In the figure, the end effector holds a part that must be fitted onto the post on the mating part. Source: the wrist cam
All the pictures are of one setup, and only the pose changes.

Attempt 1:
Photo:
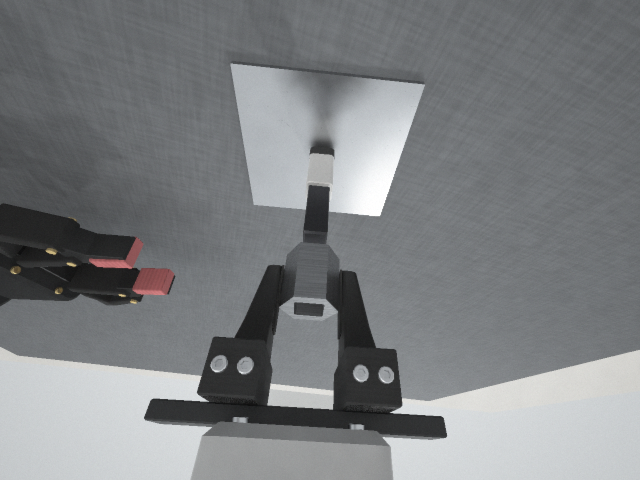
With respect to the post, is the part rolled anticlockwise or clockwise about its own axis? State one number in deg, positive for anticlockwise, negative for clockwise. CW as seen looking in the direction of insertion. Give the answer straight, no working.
0
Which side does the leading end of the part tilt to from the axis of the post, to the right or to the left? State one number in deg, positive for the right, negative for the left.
0
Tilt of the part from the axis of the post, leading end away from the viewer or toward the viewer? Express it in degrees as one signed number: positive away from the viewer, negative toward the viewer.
0
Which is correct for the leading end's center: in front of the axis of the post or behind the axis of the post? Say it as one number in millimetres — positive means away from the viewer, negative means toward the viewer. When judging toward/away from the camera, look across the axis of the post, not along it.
0.0
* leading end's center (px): [313, 256]
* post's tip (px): [314, 240]
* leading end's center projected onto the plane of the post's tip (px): [314, 240]
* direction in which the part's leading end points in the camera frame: [0.04, -0.78, 0.63]

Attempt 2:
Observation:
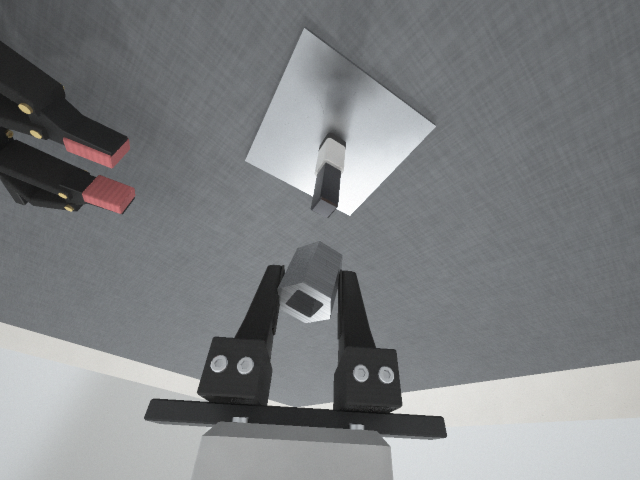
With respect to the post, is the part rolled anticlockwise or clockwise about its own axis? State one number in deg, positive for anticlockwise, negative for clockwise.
2
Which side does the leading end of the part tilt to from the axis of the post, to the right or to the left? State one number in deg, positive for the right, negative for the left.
9
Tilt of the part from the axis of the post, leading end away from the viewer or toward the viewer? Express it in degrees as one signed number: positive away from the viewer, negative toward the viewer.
10
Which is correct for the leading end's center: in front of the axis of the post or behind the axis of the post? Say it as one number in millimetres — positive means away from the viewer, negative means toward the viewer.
1.9
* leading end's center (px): [319, 261]
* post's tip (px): [324, 208]
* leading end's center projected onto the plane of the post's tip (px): [326, 211]
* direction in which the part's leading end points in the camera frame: [0.22, -0.58, 0.78]

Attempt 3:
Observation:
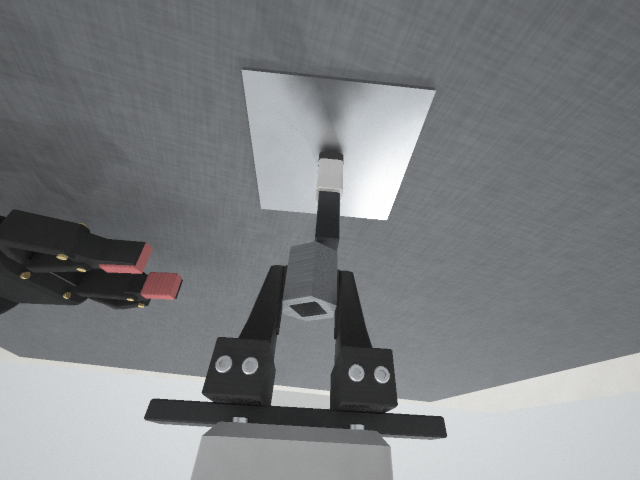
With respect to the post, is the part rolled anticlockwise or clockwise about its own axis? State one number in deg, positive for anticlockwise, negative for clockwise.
28
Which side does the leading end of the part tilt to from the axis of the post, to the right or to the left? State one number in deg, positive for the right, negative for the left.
0
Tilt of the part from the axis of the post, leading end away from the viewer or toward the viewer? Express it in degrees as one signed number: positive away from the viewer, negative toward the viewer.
0
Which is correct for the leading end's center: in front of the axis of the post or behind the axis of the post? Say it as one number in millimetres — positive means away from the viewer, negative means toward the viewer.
-1.7
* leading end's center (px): [313, 256]
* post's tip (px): [326, 246]
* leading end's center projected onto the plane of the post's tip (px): [314, 243]
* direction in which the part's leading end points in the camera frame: [0.04, -0.78, 0.63]

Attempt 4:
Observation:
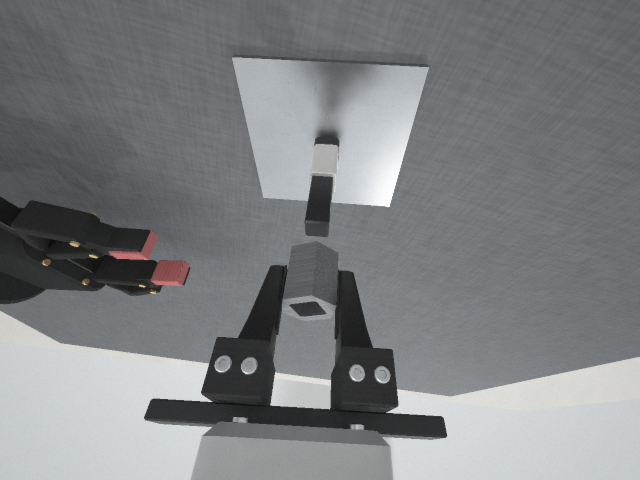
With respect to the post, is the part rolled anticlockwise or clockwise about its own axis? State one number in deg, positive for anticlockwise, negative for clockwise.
22
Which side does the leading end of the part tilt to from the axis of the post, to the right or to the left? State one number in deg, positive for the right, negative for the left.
-1
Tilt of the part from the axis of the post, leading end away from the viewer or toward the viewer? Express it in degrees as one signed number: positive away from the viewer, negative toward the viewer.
2
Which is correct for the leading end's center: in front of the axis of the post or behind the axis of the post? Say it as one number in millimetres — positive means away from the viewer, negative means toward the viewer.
2.5
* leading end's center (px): [313, 256]
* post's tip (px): [316, 230]
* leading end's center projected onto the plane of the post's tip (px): [316, 233]
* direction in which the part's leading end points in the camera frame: [0.06, -0.77, 0.64]

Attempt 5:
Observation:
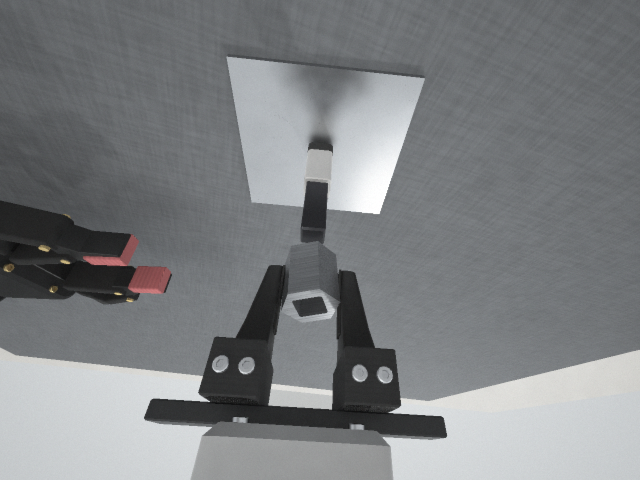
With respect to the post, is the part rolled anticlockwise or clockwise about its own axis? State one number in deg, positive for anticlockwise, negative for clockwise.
17
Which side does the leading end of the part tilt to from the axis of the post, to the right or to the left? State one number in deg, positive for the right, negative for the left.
-4
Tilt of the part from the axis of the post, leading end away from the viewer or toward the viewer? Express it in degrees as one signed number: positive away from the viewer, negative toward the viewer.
9
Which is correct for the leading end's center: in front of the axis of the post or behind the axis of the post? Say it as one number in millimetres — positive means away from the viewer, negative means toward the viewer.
4.8
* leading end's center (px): [310, 258]
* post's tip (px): [312, 237]
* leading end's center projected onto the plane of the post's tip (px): [311, 242]
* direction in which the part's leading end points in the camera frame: [-0.04, -0.68, 0.73]

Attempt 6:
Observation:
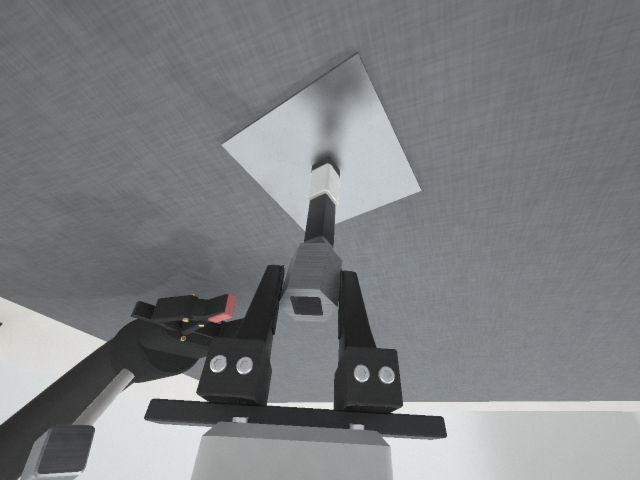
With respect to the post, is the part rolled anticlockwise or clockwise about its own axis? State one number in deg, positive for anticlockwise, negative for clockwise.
-26
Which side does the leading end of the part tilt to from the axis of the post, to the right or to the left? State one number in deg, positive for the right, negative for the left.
4
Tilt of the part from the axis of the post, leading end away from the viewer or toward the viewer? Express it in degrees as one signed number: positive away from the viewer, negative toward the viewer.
8
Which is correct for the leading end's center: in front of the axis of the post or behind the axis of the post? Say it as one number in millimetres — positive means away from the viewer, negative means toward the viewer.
-6.6
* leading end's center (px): [316, 259]
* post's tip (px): [318, 246]
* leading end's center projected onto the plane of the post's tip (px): [318, 238]
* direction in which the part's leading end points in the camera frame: [0.12, -0.64, 0.76]

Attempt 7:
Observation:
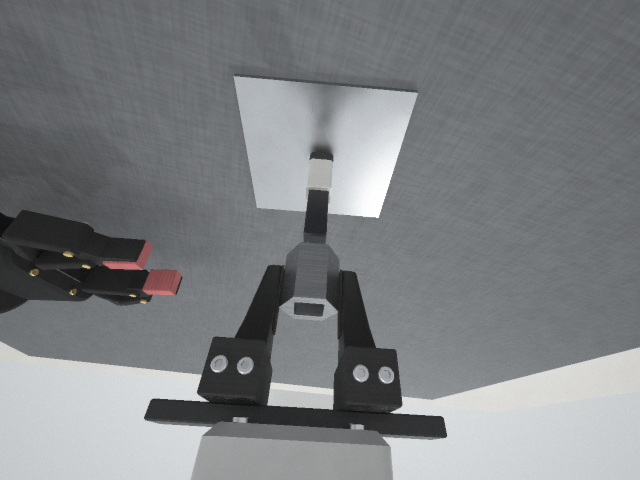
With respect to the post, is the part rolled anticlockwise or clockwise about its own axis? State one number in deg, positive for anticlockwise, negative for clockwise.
-1
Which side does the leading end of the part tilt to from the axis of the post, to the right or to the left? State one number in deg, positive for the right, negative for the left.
0
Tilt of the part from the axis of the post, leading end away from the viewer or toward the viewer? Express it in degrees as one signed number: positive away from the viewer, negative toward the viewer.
0
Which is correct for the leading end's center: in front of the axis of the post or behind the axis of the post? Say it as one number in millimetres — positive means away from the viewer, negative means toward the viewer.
-7.4
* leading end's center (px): [313, 256]
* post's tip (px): [314, 242]
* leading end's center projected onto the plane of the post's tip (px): [315, 233]
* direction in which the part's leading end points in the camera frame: [0.04, -0.78, 0.63]

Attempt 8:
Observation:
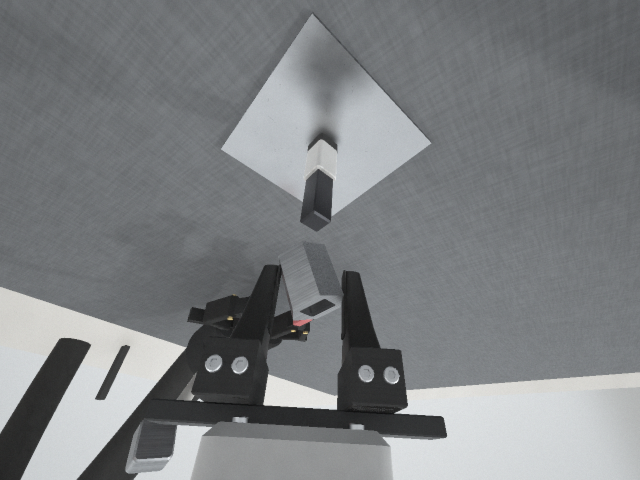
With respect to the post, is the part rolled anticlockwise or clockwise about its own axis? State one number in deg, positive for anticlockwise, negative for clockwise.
-23
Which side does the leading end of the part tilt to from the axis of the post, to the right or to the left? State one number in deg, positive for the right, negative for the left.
-21
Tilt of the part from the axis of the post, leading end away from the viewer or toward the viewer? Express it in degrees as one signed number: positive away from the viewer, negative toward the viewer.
-1
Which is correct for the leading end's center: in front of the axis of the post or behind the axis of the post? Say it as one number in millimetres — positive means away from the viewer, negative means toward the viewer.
2.1
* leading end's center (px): [301, 256]
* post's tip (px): [315, 222]
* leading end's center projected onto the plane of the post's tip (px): [305, 224]
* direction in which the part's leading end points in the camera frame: [-0.31, -0.78, 0.55]
